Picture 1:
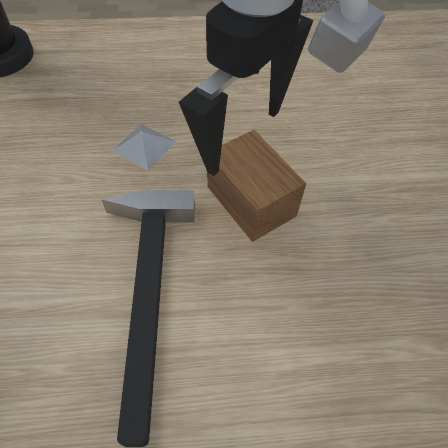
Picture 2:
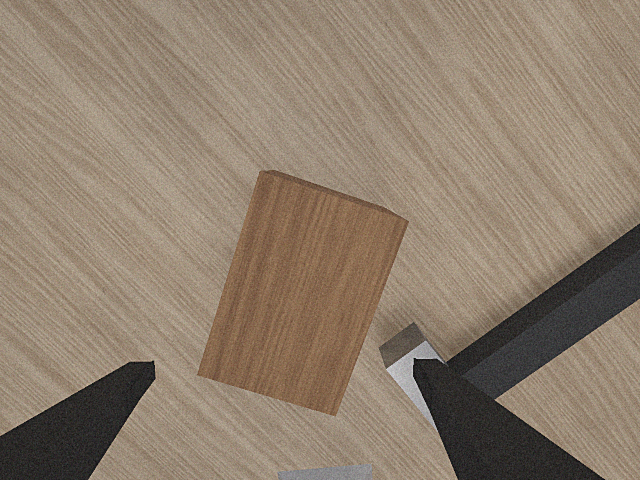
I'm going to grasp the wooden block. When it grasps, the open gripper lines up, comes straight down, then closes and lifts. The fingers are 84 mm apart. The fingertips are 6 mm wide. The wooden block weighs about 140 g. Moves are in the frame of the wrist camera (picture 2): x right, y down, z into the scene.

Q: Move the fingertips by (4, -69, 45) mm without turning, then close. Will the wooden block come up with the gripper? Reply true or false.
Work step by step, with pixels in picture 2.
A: Open fingertips: (205, 177) and (397, 176)
Their height above the table: 15 mm
Way in: clear.
The fingers overlap it by 38 mm from their tips.
They meet a corner or a slope.
That's too steep for friction to hold.
Answer: false
